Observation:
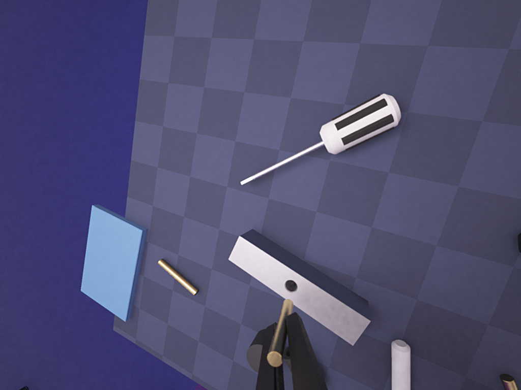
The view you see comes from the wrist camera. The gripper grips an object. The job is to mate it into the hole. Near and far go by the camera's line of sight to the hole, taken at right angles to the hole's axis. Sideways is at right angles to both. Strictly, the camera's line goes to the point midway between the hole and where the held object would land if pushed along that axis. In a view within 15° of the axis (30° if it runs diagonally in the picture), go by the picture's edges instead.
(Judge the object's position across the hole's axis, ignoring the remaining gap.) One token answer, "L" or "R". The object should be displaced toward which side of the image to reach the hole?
L
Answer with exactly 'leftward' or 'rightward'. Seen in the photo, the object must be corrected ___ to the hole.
leftward
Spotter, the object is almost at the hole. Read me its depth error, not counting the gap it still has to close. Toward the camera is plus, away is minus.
-2 mm
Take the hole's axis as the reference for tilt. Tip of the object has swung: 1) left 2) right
1
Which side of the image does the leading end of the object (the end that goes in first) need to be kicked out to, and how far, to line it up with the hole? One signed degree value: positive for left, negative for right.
-5°
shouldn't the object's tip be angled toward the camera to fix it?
yes
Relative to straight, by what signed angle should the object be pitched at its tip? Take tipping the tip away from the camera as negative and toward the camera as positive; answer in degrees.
+8°
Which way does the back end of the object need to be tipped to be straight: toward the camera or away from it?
The back end needs to be tipped away from the camera.
